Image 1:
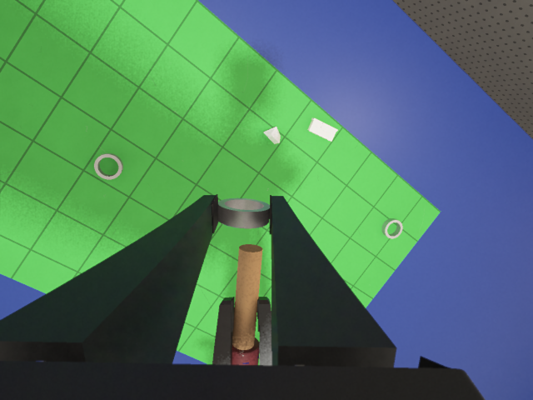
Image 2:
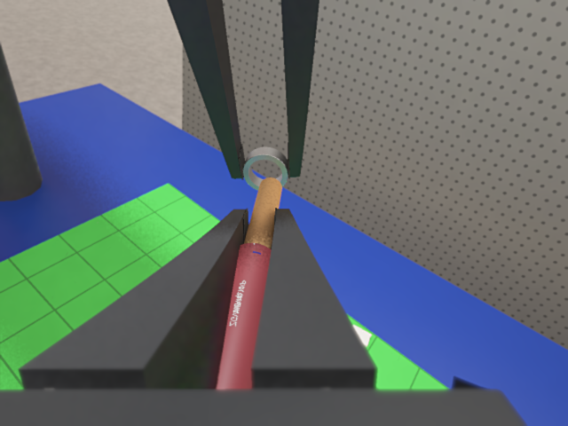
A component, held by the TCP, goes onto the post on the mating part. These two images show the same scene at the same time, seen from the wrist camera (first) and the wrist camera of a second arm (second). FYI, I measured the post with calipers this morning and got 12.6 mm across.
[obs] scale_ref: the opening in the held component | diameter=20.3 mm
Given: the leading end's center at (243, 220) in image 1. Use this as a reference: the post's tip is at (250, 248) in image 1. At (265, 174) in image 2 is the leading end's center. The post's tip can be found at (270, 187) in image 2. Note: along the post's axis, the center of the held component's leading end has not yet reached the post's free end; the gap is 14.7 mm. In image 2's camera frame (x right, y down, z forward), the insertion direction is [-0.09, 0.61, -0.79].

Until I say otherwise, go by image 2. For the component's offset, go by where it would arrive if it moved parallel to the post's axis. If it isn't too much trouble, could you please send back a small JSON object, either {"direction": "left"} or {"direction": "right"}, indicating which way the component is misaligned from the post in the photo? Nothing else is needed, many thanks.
{"direction": "left"}
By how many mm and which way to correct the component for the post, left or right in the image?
4.8 mm right
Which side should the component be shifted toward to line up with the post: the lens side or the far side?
the lens side
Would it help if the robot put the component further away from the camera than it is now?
No
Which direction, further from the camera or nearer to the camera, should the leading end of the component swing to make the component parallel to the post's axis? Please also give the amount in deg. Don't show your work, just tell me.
Nearer, 3 degrees
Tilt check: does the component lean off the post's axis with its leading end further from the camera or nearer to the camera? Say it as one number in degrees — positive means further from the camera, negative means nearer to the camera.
3
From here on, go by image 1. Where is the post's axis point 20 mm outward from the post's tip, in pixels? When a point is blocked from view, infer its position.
(253, 211)
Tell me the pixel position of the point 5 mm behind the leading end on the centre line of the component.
(243, 211)
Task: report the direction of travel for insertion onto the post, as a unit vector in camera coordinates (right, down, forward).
[-0.09, 0.98, 0.19]
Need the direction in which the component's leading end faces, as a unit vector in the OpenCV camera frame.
[-0.09, 0.97, 0.24]
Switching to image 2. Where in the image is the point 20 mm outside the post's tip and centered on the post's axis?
(274, 169)
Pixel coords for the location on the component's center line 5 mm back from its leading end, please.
(266, 169)
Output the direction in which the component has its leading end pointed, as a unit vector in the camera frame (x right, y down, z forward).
[-0.09, 0.64, -0.76]
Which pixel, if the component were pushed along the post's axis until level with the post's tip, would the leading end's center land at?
(261, 187)
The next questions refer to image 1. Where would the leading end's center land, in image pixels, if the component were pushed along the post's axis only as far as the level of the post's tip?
(241, 246)
